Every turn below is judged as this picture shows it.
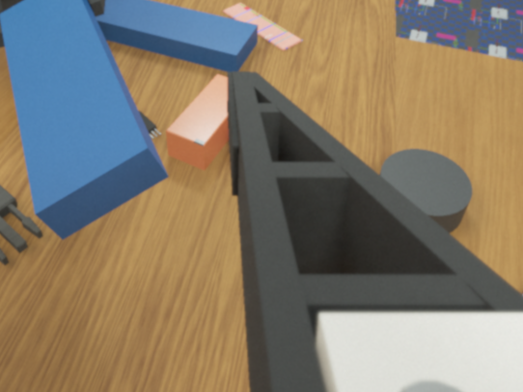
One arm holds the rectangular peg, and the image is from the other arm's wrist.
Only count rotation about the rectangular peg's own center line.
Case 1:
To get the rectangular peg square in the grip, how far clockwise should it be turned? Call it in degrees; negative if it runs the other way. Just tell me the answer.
14
